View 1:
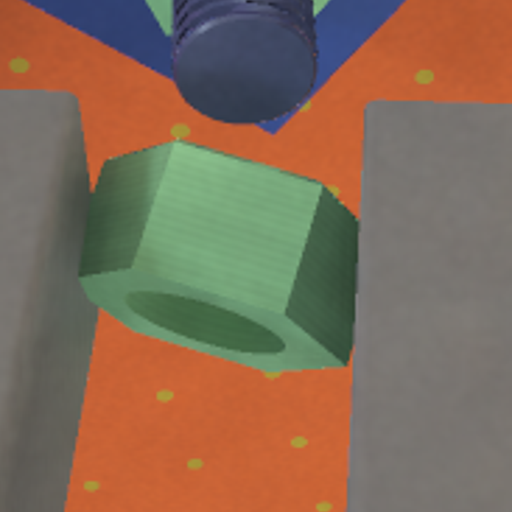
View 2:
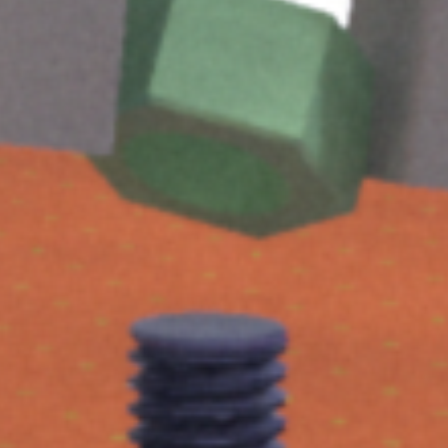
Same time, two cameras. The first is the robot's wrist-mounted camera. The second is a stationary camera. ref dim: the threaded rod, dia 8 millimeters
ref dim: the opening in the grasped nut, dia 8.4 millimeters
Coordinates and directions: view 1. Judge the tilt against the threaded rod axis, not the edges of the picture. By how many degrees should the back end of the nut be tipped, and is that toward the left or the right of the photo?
19°, toward the right.
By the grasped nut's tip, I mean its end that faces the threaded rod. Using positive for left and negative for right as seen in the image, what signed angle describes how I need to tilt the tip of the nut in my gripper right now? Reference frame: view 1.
19°
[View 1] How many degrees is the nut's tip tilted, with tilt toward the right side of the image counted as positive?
19°
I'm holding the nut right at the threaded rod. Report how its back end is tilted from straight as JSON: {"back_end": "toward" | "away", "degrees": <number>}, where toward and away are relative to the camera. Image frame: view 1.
{"back_end": "away", "degrees": 28}
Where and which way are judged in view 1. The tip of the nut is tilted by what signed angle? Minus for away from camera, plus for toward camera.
+28°
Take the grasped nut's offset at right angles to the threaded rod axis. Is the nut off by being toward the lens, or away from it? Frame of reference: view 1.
Away from the lens, 2.6 mm.
